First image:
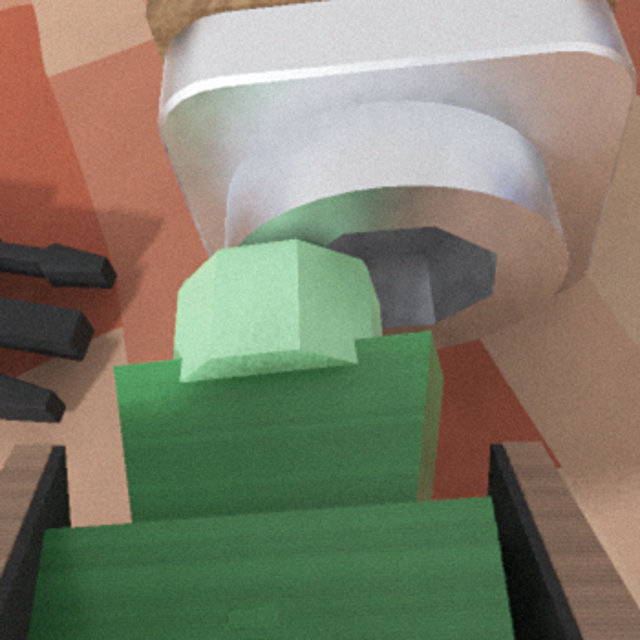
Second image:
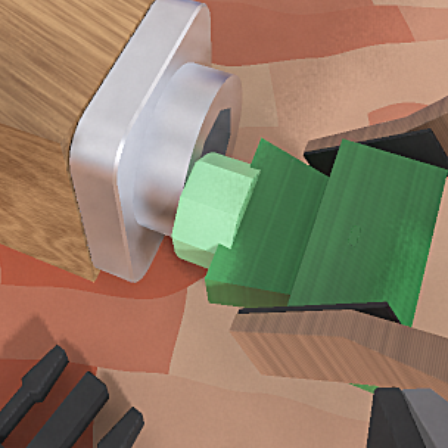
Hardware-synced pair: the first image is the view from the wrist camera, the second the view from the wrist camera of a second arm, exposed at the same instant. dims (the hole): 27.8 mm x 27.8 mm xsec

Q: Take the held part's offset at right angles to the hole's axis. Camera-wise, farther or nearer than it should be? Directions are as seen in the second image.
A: Nearer
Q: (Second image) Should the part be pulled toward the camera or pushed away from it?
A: pushed
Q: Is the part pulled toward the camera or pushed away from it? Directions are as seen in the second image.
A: pulled
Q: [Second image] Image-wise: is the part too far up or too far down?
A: Too far down
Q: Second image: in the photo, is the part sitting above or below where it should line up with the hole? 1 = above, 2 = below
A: 2
